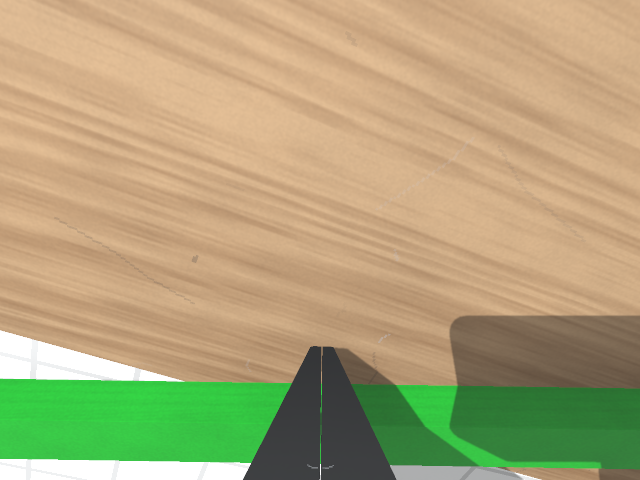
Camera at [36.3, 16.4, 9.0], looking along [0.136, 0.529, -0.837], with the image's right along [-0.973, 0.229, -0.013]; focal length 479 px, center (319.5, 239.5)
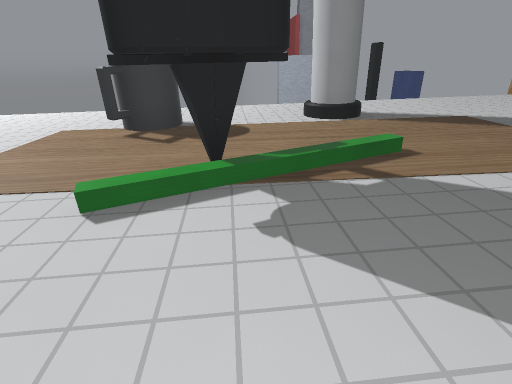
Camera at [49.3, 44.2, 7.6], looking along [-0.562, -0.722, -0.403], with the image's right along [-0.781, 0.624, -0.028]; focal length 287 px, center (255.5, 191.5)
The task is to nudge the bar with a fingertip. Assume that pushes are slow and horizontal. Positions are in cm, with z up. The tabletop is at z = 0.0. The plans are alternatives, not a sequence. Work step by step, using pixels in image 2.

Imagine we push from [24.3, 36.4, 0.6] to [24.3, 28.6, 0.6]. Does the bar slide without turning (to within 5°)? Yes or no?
Center of mass: [271, 163]
Path: [446, 156] to [358, 139]
Looking along the push, its line passes 11.2 cm right of the center of mass.
Pushing on the right turns it counterclockwise.
Answer: No

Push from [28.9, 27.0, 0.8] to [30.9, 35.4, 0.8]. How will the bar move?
Center of mass: [271, 163]
Path: [314, 143] to [389, 171]
Looking along the push, its line passes 6.1 cm left of the center of mass.
Pushing on the left turns it clockwise.
Answer: It slides, and turns clockwise by about 25° (seen from above).
